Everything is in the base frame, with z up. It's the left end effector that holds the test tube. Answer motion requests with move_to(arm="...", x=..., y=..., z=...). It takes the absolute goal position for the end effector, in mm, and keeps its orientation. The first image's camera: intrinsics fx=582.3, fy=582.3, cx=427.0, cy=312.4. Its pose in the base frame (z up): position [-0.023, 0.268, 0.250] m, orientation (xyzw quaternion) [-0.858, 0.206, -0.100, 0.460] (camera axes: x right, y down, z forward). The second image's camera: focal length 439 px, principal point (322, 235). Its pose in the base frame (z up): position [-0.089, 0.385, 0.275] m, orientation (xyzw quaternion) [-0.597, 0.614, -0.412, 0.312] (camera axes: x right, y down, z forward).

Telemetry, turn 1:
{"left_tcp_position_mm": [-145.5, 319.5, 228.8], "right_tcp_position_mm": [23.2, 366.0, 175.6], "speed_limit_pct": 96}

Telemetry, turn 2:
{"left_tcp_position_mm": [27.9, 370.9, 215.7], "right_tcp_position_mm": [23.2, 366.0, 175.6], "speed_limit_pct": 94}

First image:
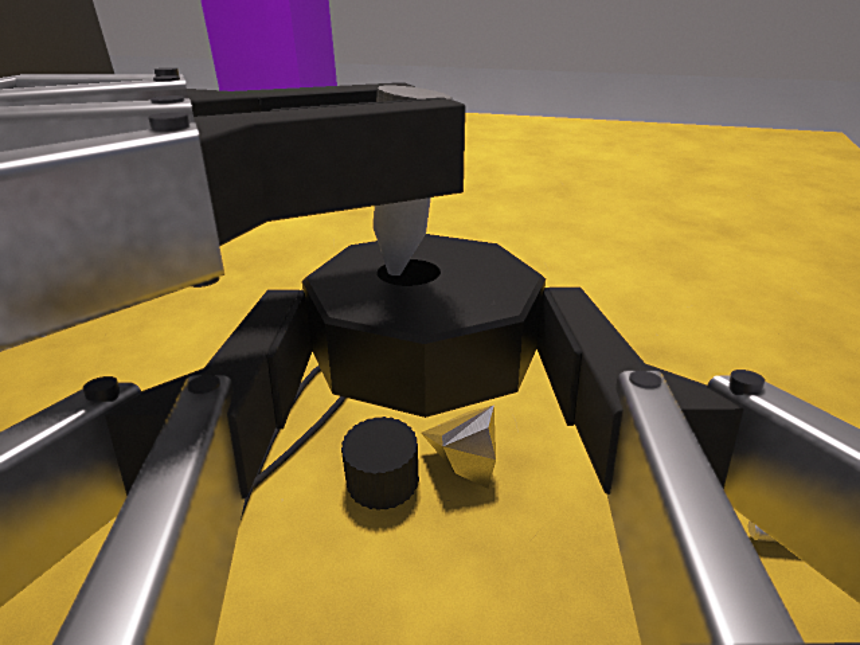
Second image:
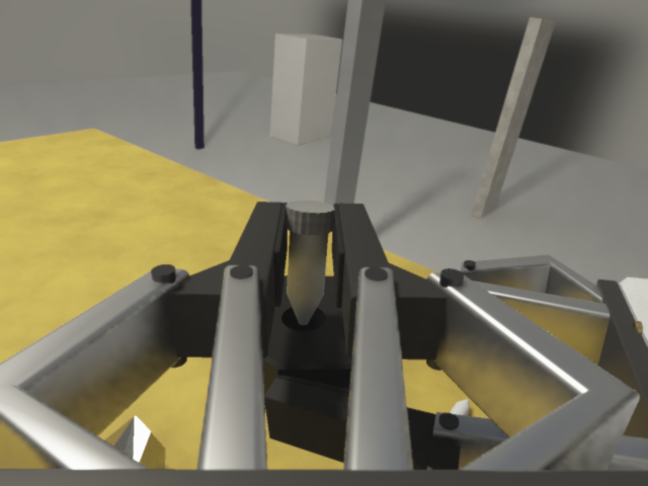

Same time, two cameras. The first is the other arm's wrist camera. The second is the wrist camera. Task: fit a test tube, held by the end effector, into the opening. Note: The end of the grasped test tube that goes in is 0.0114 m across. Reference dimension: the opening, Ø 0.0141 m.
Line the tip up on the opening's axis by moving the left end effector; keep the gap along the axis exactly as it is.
move_to(arm="left", x=31.2, y=370.6, z=215.6)

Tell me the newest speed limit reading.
94%
